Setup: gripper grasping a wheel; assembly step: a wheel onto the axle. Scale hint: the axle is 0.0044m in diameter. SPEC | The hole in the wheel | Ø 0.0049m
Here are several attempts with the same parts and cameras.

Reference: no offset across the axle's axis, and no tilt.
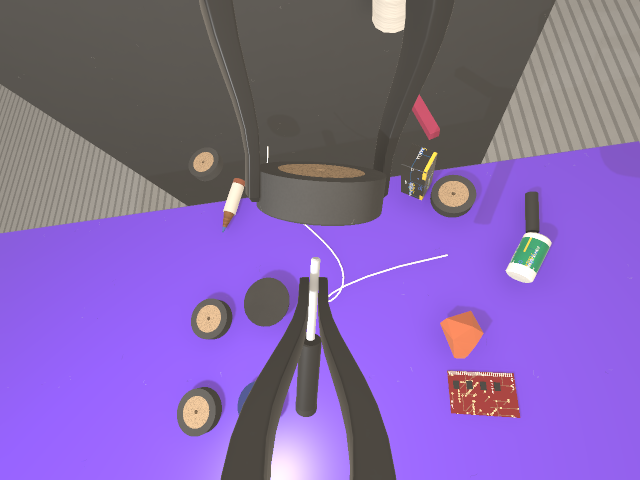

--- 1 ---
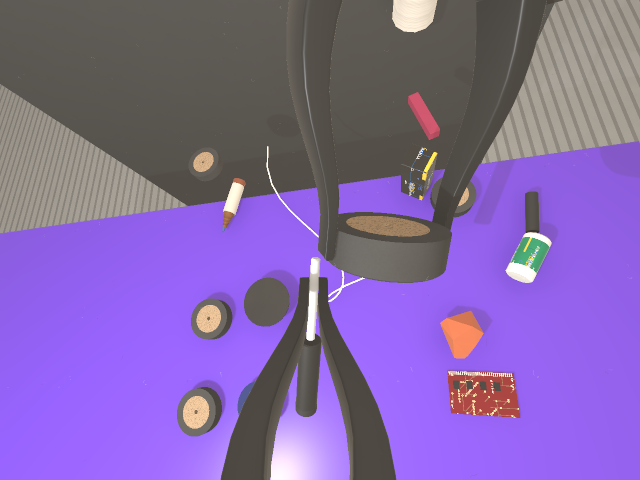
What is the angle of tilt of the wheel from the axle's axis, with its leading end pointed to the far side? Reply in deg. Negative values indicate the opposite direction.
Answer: -4

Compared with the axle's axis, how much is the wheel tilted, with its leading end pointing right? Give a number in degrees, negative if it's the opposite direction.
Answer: +1

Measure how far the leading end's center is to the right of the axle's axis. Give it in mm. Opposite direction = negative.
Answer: +31
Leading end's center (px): (383, 259)
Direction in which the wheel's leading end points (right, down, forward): [-0.06, 0.96, 0.28]

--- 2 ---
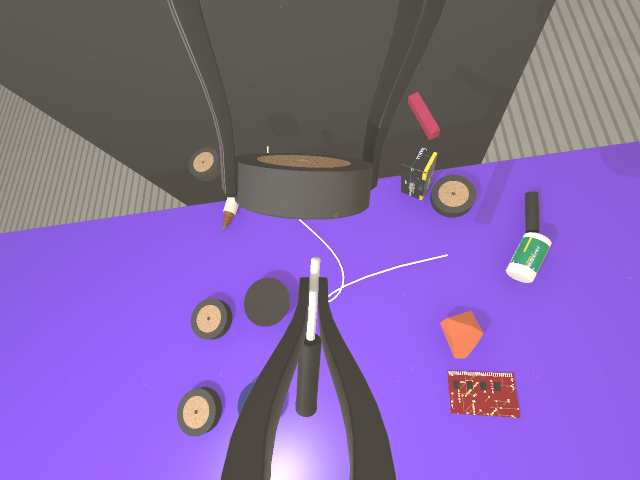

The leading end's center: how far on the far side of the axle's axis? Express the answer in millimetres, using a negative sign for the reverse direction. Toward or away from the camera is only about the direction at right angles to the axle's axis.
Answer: -8

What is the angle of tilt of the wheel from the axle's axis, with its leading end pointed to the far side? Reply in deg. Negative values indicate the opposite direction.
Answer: 0

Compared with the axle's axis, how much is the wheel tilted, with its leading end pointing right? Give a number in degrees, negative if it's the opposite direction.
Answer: +1

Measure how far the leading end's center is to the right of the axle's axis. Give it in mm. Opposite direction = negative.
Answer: -7
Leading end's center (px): (302, 200)
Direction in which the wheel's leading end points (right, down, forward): [-0.05, 0.94, 0.34]

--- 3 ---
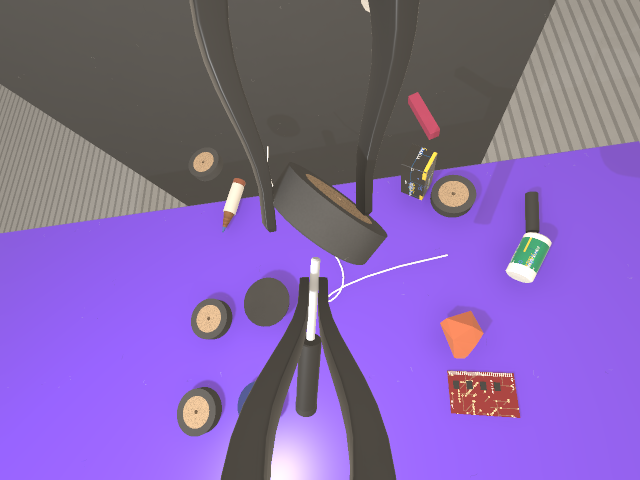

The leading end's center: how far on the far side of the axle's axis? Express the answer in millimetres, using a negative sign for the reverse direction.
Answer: +3

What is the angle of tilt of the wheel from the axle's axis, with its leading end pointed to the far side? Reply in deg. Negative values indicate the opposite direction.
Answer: -3

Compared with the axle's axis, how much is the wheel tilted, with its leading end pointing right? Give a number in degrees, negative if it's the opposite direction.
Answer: -32

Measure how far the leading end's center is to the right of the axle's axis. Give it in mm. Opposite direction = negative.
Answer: 0
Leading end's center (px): (318, 227)
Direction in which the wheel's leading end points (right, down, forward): [-0.59, 0.77, 0.24]

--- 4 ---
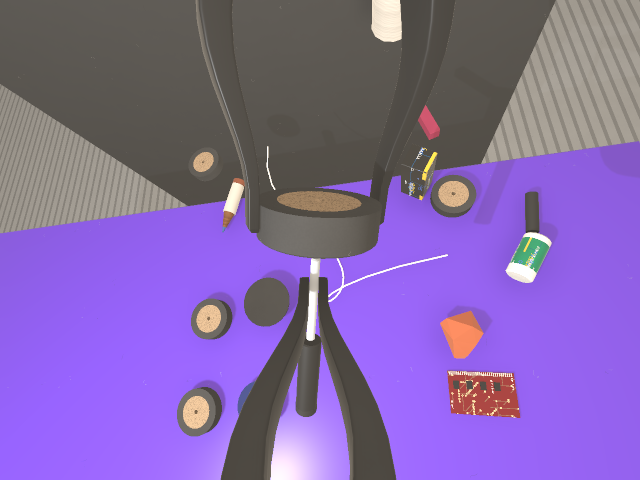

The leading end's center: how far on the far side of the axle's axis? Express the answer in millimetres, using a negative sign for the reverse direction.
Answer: 0

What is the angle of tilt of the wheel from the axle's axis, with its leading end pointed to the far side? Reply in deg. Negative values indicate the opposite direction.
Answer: 0

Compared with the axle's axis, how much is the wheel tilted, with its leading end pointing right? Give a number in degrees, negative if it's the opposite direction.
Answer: 0

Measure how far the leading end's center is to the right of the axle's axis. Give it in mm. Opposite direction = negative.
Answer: 0
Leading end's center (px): (317, 235)
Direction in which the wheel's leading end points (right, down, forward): [-0.06, 0.94, 0.34]
